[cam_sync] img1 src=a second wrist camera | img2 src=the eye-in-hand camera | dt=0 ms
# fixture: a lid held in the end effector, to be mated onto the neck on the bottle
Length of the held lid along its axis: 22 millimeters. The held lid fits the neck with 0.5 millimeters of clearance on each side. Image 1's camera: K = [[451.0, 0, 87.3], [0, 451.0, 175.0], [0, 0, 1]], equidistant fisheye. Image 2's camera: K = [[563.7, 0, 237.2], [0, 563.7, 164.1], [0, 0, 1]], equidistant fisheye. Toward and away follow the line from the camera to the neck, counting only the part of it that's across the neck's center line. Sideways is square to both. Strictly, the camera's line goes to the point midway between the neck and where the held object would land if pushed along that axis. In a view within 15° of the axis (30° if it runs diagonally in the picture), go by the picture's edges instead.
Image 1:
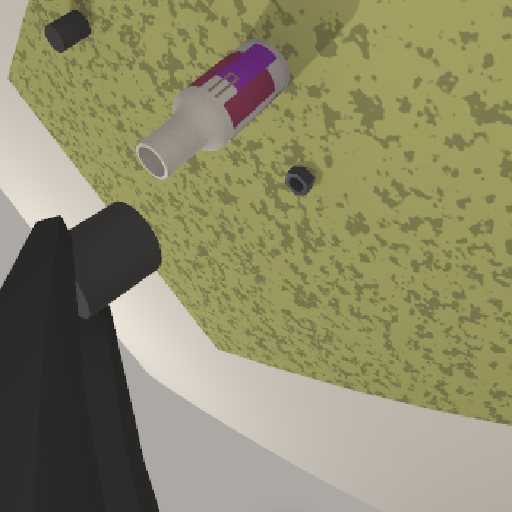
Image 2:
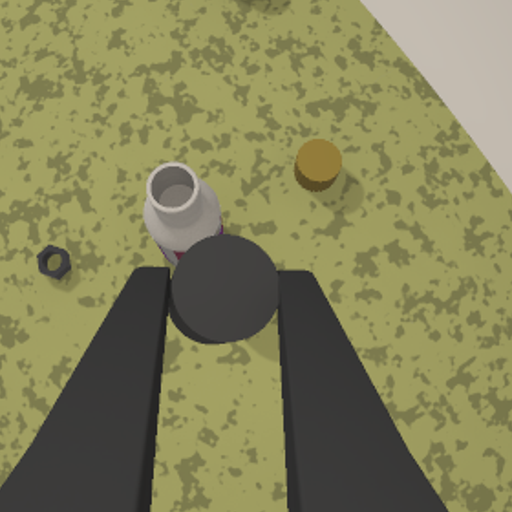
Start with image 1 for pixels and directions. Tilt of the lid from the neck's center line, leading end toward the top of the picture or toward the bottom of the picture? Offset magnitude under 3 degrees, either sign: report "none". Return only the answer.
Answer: down

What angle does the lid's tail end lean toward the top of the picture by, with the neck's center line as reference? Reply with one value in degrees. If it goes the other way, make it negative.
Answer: 7

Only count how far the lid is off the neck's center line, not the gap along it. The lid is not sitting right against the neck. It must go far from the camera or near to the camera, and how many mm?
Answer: Far from the camera, by 38.1 mm.

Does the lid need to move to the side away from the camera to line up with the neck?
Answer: Yes

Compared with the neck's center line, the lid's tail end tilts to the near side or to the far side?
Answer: near side

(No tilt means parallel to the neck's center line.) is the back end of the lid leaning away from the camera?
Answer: no
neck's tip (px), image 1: [151, 161]
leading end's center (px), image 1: [135, 236]
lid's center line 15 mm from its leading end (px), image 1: [88, 267]
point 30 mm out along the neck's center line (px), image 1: [89, 213]
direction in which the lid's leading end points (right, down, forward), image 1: [0.80, -0.45, 0.41]
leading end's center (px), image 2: [211, 299]
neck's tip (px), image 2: [172, 186]
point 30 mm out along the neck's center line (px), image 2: [158, 149]
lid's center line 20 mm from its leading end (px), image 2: [225, 289]
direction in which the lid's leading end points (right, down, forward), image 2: [-0.17, 0.33, 0.93]
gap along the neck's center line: 34.9 mm
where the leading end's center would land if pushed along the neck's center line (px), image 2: [218, 313]
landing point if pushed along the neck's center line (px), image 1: [222, 156]

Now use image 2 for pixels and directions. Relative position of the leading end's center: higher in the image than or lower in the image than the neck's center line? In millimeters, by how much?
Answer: lower, 37.9 mm
